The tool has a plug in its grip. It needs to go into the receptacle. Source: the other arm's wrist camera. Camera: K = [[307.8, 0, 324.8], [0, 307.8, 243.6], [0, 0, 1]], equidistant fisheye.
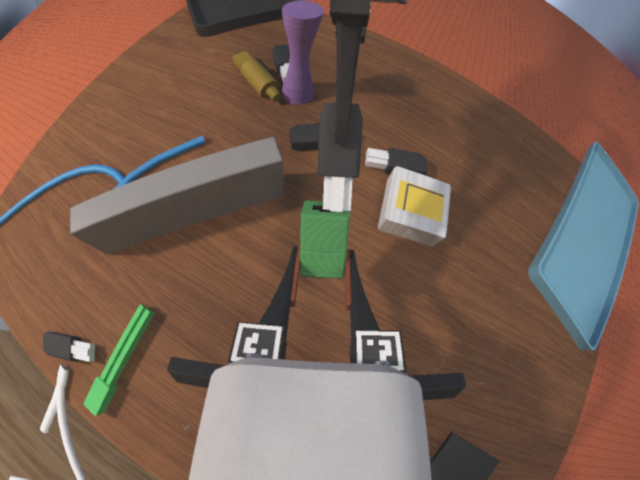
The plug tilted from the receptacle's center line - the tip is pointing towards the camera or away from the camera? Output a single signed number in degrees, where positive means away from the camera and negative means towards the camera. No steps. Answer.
-2

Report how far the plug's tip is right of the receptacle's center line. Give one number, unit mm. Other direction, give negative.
+4.8

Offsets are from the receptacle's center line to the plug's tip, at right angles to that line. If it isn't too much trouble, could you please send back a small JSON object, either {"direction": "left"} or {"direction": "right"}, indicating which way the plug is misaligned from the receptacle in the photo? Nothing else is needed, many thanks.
{"direction": "right"}

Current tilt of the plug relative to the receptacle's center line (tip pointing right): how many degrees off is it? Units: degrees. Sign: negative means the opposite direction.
+1

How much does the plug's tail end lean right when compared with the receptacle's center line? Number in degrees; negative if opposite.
-1
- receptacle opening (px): (325, 208)
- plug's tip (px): (337, 208)
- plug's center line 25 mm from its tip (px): (339, 150)
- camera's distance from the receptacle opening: 13.5 cm
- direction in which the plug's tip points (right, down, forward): [-0.04, 0.92, 0.39]
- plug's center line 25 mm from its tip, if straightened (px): (340, 151)
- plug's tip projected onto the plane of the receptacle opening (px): (337, 208)
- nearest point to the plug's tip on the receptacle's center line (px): (325, 207)
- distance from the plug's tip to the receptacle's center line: 4.9 mm
